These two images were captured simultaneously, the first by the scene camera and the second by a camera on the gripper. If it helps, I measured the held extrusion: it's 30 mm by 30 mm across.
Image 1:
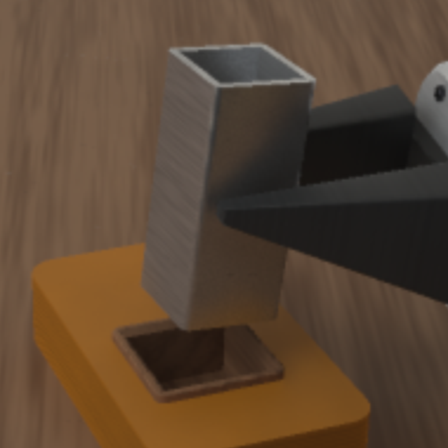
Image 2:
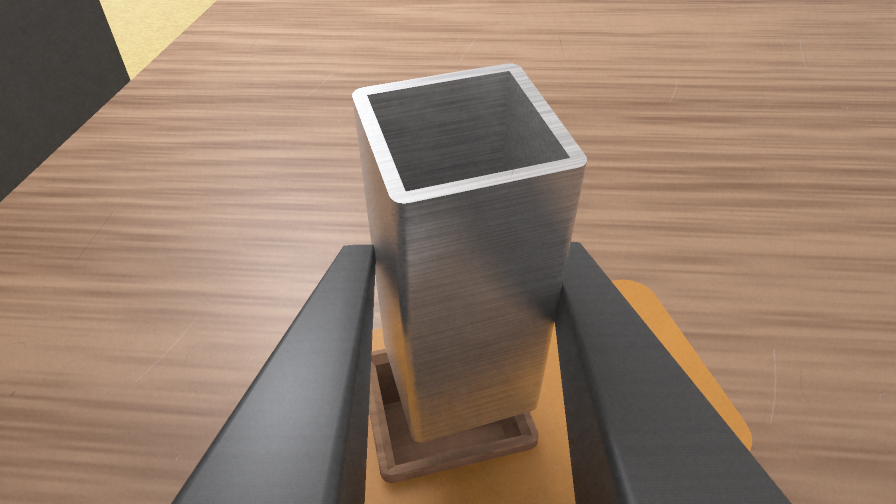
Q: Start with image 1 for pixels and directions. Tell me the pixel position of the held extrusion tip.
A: (207, 301)

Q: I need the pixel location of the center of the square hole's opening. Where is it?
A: (196, 348)

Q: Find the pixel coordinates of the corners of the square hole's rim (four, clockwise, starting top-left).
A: (126, 331), (225, 312), (270, 366), (166, 386)

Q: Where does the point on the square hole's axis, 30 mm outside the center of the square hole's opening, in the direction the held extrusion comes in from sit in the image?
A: (199, 256)

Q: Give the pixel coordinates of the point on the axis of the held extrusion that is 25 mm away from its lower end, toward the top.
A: (219, 221)

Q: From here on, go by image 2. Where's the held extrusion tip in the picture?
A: (458, 371)

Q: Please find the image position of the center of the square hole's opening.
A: (444, 393)

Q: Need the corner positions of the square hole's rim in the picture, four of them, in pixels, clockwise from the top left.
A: (374, 360), (485, 337), (521, 430), (394, 461)

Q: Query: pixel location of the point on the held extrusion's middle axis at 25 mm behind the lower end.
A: (459, 305)

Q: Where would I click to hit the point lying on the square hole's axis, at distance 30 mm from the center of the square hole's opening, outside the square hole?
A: (438, 311)

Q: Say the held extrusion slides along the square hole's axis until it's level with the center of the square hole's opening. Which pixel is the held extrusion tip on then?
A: (459, 404)

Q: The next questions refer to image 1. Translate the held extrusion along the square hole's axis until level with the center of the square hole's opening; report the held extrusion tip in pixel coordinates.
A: (206, 340)

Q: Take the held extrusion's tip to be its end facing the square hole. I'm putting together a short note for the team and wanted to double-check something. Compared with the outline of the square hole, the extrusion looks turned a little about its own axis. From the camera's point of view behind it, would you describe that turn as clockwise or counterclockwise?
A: Counterclockwise

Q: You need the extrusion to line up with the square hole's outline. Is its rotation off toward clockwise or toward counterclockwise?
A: It's off toward counterclockwise.

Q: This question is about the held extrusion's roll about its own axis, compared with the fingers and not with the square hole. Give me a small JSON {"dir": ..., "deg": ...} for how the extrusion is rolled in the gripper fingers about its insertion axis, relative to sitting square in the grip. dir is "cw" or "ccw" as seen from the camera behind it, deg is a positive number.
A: {"dir": "ccw", "deg": 16.2}

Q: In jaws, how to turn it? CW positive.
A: +16.2°

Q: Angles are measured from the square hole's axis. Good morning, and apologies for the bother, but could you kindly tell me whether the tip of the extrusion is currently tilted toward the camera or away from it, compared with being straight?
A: Toward

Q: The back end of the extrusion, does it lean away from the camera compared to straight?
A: Yes

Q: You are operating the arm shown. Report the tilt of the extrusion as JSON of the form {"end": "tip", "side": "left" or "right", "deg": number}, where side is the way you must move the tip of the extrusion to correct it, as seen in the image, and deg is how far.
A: {"end": "tip", "side": "right", "deg": 5.8}

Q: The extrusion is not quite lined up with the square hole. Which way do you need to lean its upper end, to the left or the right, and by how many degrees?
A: To the left, 5.8°

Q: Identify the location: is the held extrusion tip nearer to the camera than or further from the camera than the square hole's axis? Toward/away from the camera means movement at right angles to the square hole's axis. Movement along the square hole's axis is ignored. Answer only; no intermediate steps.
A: Further

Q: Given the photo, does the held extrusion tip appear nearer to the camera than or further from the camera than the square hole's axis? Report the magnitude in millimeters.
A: 4 mm further

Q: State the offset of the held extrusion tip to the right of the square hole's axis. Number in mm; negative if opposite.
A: 3

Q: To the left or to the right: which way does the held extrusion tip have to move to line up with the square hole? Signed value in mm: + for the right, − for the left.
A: -3

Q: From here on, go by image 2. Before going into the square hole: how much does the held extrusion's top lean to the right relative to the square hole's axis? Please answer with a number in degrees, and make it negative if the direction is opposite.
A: 1.9

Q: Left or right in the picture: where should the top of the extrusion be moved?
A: Left
